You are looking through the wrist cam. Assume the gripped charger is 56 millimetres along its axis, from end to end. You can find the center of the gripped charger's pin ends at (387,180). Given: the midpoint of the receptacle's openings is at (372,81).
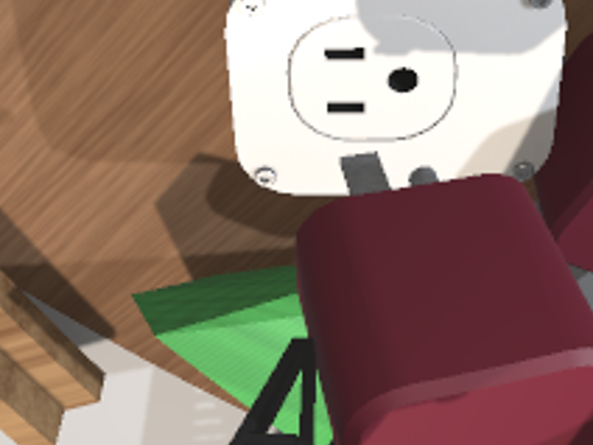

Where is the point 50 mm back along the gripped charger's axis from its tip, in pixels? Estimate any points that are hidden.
(475,408)
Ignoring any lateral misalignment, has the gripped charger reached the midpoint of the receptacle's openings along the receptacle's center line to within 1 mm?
No
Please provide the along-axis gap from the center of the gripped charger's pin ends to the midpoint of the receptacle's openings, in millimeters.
29.4 mm
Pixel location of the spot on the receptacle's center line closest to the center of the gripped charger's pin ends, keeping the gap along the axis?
(375,181)
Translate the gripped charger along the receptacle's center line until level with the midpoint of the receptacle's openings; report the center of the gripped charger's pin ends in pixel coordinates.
(382,80)
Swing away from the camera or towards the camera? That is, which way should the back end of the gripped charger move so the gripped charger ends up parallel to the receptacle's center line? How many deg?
Away, 0.5°
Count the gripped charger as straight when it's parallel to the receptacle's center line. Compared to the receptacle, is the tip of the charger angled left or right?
Left.
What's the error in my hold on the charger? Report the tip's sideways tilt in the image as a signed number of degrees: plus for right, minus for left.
-11.9°
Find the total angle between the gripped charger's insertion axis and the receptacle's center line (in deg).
11.9°
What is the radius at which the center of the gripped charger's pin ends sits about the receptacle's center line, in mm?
2.0 mm
